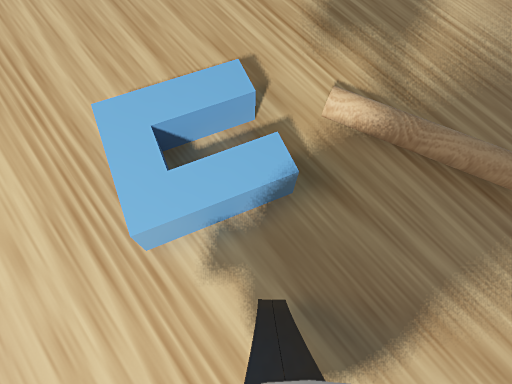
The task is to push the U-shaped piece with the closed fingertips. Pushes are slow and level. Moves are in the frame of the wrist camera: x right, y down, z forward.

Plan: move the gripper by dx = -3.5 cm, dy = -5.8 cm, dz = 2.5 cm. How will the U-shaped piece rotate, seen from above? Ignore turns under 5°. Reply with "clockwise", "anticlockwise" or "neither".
neither
